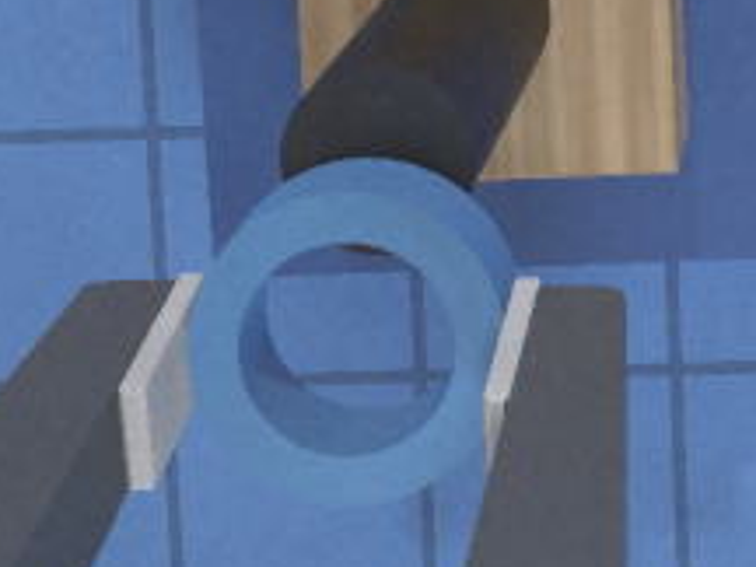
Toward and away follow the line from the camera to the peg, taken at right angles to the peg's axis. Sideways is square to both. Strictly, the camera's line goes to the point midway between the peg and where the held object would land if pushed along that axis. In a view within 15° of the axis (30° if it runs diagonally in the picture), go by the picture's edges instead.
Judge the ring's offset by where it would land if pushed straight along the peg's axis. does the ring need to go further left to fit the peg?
yes

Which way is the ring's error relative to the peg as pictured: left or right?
Right

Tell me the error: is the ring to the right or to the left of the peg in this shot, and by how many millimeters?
To the right, 5 millimeters

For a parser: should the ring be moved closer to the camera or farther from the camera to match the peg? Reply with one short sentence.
It should be moved closer to the camera.

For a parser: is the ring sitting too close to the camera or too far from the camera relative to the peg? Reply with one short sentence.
It is too far from the camera.

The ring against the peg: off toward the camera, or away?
away
